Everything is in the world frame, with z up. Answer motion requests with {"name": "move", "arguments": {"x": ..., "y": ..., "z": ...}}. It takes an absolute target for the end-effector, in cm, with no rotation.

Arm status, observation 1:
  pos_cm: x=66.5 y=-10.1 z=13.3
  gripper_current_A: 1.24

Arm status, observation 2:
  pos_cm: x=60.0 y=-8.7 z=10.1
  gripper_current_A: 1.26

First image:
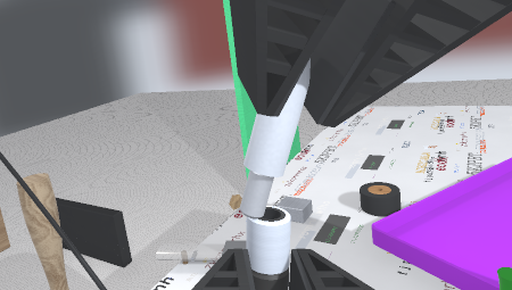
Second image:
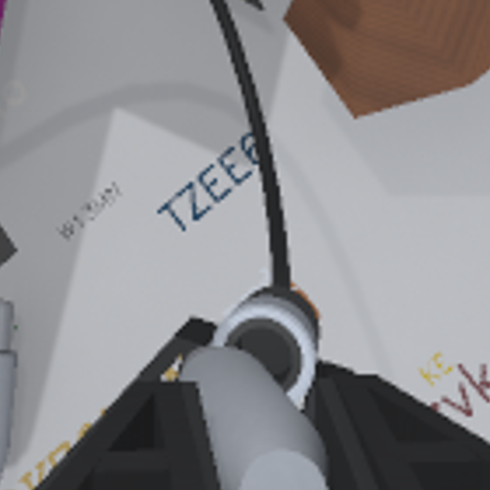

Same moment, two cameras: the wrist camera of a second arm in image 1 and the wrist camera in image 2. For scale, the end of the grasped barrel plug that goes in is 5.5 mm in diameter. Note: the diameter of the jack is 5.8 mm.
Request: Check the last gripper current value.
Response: 1.26 A
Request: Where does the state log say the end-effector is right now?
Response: x=60.0 y=-8.7 z=10.1
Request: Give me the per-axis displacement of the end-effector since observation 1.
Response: x=-6.5 y=1.4 z=-3.2
